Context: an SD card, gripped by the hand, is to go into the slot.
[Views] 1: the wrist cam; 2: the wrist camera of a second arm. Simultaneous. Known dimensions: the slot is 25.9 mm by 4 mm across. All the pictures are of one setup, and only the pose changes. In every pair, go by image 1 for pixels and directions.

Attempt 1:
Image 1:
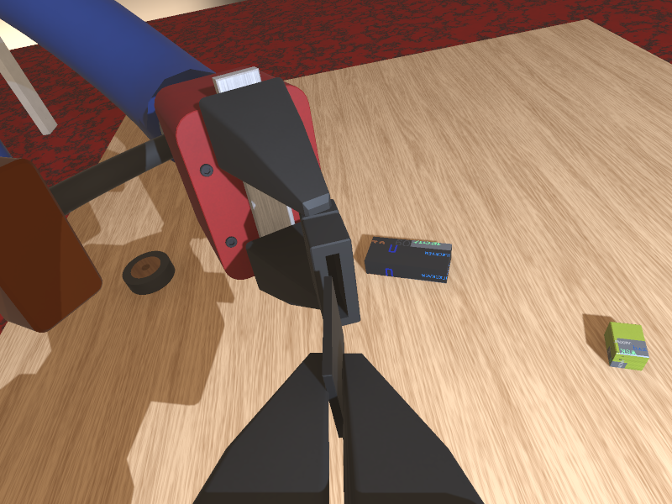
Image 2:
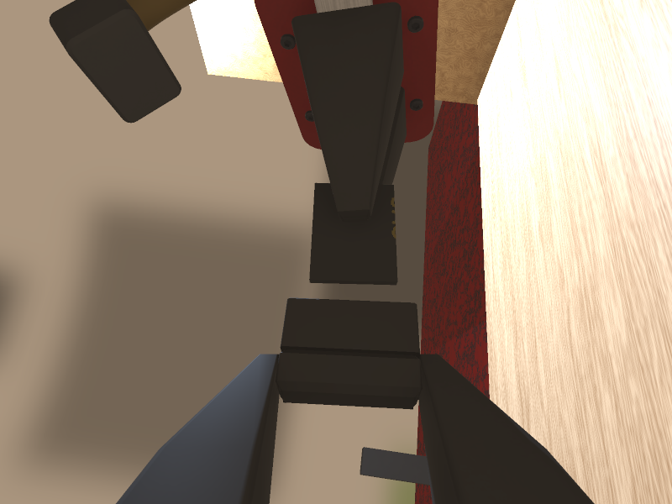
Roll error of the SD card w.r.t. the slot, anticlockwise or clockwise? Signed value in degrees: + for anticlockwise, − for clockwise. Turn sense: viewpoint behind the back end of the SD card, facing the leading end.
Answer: 2
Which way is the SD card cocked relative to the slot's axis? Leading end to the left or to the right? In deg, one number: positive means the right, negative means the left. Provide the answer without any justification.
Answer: 11
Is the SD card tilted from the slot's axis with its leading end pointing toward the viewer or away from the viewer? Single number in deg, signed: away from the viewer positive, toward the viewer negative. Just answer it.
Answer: 3
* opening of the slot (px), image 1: (337, 288)

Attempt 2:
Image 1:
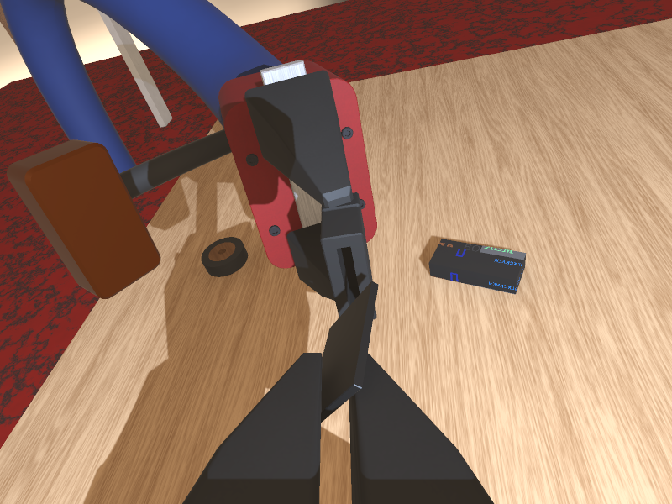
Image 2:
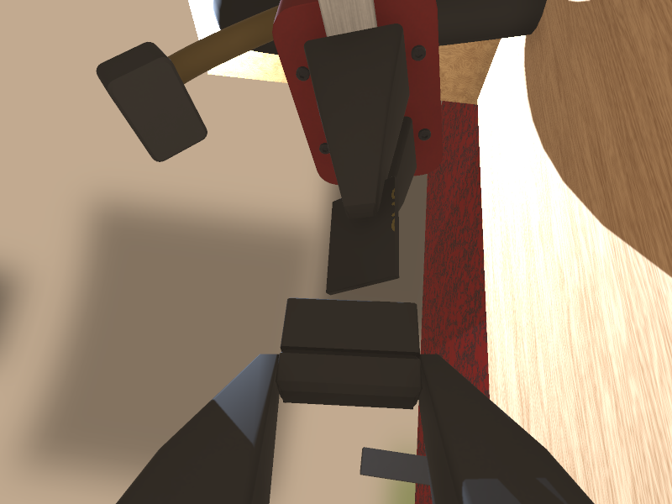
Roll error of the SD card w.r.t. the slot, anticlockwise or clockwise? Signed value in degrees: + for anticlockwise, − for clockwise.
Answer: -39
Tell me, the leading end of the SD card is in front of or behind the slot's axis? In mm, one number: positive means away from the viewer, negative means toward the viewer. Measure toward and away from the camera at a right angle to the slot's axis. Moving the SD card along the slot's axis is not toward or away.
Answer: 2.2
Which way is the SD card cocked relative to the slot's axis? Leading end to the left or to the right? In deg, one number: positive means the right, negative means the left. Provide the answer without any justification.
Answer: 11
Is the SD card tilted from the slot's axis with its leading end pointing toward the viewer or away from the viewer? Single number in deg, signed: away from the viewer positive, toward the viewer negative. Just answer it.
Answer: -1
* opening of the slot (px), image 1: (350, 282)

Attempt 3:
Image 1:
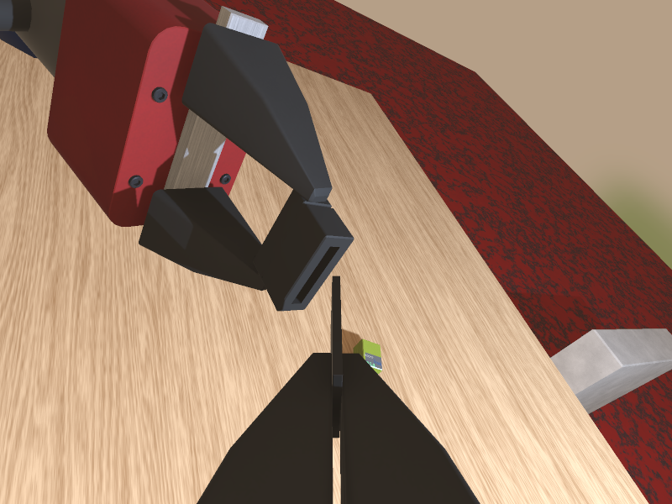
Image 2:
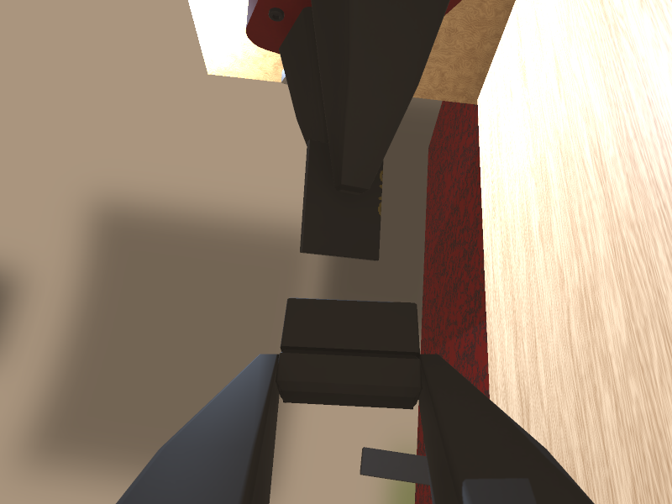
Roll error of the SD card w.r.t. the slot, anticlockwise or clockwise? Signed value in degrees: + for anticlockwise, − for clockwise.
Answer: 28
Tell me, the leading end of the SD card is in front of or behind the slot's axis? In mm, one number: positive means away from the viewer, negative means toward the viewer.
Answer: -4.9
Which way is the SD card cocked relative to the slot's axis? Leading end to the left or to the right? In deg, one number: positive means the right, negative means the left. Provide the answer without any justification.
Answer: 20
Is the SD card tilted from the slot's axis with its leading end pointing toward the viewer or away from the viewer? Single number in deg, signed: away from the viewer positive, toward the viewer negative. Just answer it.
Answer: 23
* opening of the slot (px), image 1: (314, 276)
